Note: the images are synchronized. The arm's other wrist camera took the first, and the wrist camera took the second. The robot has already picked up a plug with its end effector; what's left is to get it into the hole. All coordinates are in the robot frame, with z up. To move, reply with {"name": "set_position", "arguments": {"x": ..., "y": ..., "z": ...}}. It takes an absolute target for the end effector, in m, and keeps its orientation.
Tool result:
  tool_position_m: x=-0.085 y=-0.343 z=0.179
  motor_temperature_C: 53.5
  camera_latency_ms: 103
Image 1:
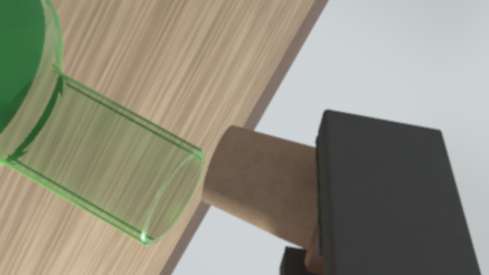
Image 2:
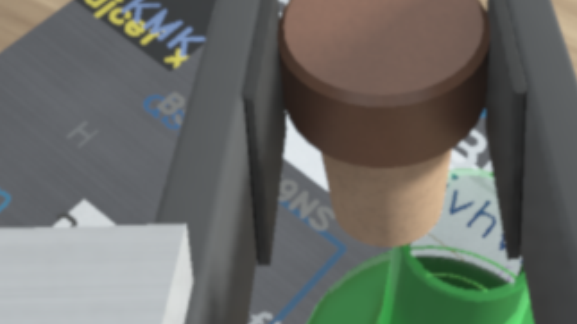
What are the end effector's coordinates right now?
x=-0.085 y=-0.343 z=0.179
